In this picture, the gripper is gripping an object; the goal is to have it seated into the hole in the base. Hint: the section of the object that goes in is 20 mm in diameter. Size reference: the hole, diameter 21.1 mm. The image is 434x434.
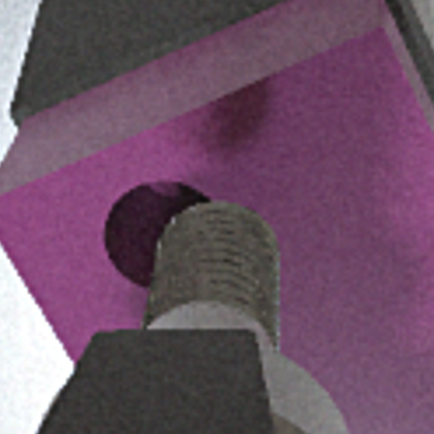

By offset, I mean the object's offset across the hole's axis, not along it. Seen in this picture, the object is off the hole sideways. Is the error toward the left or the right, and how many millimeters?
Toward the right, 9.3 mm
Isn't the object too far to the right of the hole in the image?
Yes
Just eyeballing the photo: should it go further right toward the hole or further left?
It should go further left.
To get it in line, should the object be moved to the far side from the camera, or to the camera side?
To the far side from the camera, 5.7 mm.
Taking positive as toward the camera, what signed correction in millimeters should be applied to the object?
-5.7 mm
